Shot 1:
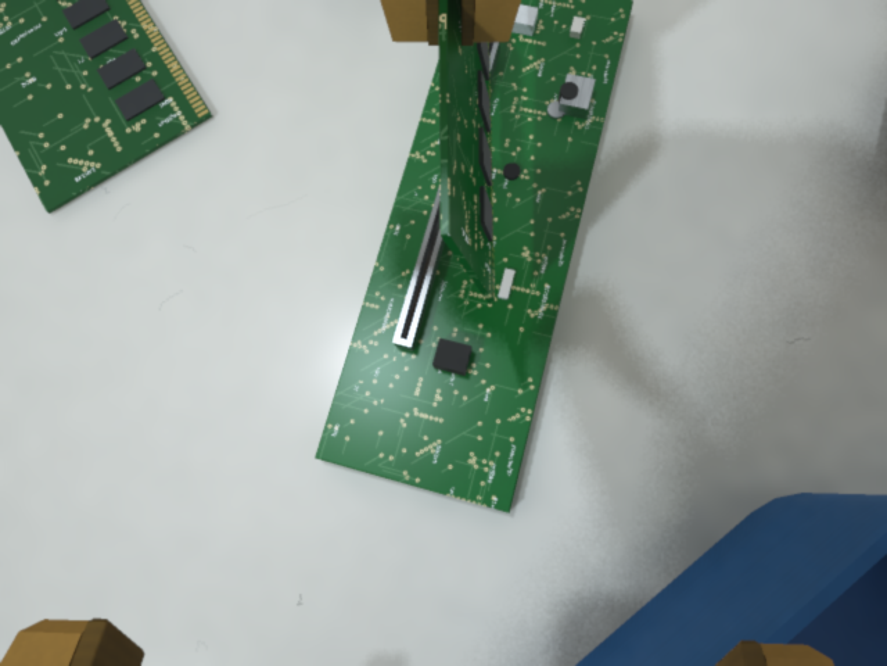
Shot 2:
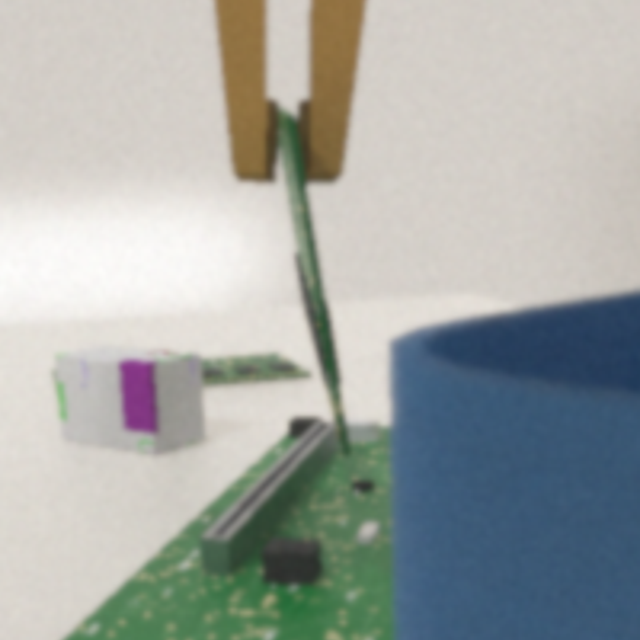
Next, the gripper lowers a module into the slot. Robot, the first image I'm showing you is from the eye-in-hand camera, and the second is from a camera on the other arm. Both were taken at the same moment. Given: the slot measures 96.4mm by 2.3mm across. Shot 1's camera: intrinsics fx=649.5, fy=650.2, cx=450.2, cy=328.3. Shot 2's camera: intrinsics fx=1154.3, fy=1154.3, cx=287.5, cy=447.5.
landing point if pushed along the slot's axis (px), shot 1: (488, 155)
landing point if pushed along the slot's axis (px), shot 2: (331, 458)
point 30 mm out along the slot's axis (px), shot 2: (275, 330)
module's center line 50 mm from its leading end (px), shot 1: (453, 8)
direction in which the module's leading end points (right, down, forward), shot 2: [0.17, 0.94, 0.30]

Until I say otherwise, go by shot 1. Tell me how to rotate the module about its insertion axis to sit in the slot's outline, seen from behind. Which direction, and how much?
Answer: Clockwise, 15 degrees

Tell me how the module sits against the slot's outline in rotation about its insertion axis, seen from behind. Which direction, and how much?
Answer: Counterclockwise, 15 degrees
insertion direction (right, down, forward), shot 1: [0.06, 0.23, 0.97]
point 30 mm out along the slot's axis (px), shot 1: (442, 125)
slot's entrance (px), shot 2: (281, 468)
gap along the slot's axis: 15.8 mm
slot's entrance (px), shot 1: (449, 181)
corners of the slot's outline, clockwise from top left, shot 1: (486, 43), (493, 44), (409, 334), (401, 332)
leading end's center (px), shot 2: (328, 388)
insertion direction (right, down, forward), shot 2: [0.04, 0.97, 0.23]
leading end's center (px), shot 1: (488, 126)

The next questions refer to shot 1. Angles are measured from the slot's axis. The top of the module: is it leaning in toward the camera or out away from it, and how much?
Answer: In toward the camera, 4 degrees

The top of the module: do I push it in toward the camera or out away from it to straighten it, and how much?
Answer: Out away from the camera, 4 degrees

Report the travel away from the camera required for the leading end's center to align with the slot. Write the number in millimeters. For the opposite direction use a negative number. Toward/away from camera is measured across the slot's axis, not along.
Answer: -7.0

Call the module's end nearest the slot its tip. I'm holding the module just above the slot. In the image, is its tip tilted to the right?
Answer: Yes

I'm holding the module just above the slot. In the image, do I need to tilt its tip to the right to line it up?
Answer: No

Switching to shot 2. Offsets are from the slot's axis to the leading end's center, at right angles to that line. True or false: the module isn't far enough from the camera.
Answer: False

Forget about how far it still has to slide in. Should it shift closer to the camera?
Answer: Yes
